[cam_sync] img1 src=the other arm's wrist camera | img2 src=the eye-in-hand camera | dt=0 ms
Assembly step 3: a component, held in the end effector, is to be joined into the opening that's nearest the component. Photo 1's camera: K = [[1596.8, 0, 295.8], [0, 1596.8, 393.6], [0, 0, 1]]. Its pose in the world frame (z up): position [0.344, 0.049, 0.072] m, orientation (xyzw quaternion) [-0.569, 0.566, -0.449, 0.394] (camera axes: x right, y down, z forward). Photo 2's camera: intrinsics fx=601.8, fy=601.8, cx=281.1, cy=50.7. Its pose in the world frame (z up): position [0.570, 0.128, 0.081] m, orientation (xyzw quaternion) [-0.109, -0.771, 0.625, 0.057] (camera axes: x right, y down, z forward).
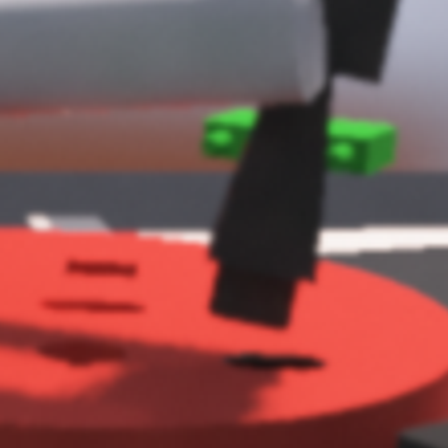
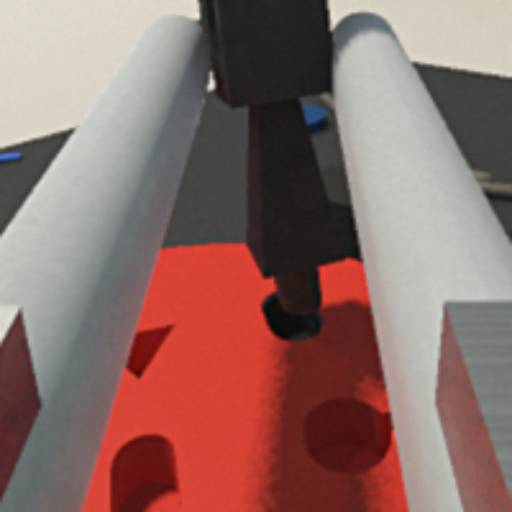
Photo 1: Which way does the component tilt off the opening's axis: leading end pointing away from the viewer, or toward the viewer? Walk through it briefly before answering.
If it were straight, the component would be seen about 76° from end-on
It's seen about 79° from end-on
Its rear end leans 79 - 76 = 3° away from the viewer, so its leading end points toward the viewer
Answer: toward
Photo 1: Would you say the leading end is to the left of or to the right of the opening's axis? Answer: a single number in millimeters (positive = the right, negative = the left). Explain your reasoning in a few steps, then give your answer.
Leading end at [247, 320], opening at [275, 361]
Gap along the axis ≈ 5.4 mm
Pushed straight in, it lands at [245, 360]
Its miss has a component of 30.5 px to the left
Scale that way ≈ 7.48 px/mm
Offset = 30.5 / 7.48 = 4.1 mm
Answer: -4.1
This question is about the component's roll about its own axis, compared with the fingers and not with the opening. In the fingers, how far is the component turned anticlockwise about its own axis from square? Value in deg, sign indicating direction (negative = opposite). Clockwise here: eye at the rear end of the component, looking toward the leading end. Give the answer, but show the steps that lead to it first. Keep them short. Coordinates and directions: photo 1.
Across its leading end, its midline runs from [208, 312] to [286, 329]
Square in the fingers, that would run from [209, 310] to [286, 331]
So it's rolled about 14° anticlockwise
Answer: +14
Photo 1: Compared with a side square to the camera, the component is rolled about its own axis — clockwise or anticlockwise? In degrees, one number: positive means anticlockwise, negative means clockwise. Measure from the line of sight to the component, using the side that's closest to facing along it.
+4
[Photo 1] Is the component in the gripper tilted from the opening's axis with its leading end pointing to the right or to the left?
left
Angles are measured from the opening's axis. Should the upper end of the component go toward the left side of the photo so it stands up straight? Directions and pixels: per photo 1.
Yes
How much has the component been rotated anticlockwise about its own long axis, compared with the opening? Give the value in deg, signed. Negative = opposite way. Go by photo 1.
-1
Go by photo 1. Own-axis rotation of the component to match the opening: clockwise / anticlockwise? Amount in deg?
anticlockwise, 1 deg
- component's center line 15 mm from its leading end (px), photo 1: [272, 210]
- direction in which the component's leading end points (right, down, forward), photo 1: [-0.22, 0.95, 0.23]
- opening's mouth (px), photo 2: [291, 313]
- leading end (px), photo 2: [299, 298]
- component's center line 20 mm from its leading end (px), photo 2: [283, 178]
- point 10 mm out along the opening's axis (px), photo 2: [288, 260]
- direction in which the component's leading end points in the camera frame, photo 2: [0.13, 0.99, 0.07]
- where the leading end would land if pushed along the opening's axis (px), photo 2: [300, 328]
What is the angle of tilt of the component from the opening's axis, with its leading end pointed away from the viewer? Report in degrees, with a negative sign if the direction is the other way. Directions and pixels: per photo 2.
-9
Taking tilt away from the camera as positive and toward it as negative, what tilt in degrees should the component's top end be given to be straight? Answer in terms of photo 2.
-9°
